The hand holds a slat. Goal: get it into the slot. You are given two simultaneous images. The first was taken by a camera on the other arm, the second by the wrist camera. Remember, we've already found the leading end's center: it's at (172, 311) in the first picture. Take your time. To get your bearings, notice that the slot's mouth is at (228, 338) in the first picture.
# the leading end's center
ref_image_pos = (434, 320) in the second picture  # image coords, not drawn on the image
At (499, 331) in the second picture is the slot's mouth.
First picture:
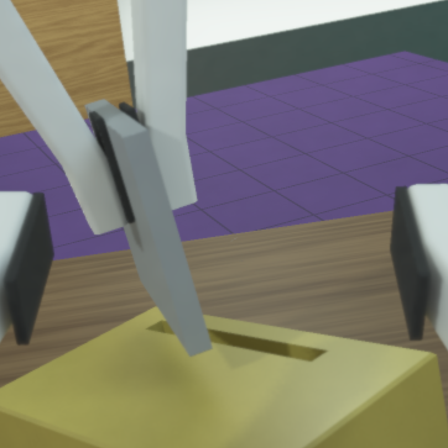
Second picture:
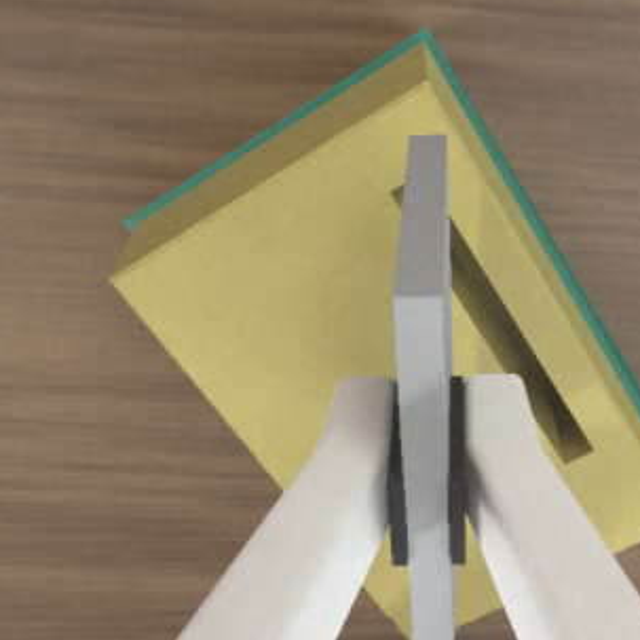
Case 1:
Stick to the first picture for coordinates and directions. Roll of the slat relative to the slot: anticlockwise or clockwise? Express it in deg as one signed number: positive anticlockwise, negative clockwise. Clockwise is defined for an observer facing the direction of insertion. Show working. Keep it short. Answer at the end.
Across its leading end, its midline runs from (162, 315) to (182, 307)
Matched to the slot, that would run from (164, 316) to (180, 306)
So it's rolled about 29° clockwise
So: -29
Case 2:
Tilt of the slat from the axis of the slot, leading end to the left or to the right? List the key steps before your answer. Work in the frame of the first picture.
Leading end at (172, 311)
50 mm back along its center line: (121, 146)
If it were straight, that would be at (129, 143)
The difference has a component of 7.7 px to the left
At about 3.7 px/mm, that's 7.7 / 3.7 = 2.1 mm
Its back end leans asin(2.1 / 50) = 2° that way, so its leading end points to the right
So: right
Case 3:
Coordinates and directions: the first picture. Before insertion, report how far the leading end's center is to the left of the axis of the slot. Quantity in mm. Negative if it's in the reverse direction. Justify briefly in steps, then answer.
Leading end at (172, 311), slot at (228, 338)
Gap along the axis ≈ 10.2 mm
Pushed straight in, it lands at (180, 343)
Its miss has a component of 47.6 px to the left
Scale that way ≈ 3.45 px/mm
Offset = 47.6 / 3.45 = 13.8 mm
So: 13.8
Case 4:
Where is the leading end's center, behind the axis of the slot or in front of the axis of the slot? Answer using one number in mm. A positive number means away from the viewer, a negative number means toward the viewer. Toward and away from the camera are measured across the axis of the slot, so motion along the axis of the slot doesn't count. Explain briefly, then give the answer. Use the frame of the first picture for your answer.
The first picture: leading end at (172, 311), slot at (228, 338)
The second picture: leading end at (434, 320), slot at (499, 331)
Let g be the gap along the axis, d the offset away from the first picture's camera, and s the offset to the right in the first picture
s ≈ -13.8 mm
In the first picture it looks 11.5 mm out along the axis: 0.93 g + 0.37 d + 0.01 s = 11.5
In the second picture it looks -4.0 mm out along the axis: 0.45 g - 0.85 d + 0.27 s = -4.0
Solving: g = 10.2 mm, d = 5.7 mm
So: 5.7
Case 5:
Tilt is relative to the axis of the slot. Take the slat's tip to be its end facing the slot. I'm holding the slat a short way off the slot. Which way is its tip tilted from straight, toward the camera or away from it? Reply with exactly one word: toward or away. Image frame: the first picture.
away
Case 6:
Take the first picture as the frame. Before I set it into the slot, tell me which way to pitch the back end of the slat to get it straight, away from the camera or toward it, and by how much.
Away from the camera by 2°
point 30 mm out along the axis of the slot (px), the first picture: (205, 241)
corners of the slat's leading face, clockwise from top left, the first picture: (140, 281), (159, 275), (212, 349), (189, 357)
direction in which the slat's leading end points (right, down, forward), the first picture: [0.26, 0.90, 0.36]
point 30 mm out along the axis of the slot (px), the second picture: (512, 409)
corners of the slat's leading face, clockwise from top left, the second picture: (409, 134), (447, 133), (455, 472), (424, 472)
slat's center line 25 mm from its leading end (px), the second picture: (431, 391)
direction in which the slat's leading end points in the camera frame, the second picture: [0.02, -0.60, 0.80]
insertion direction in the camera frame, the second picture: [-0.03, -0.58, 0.82]
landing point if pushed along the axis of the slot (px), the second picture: (433, 296)
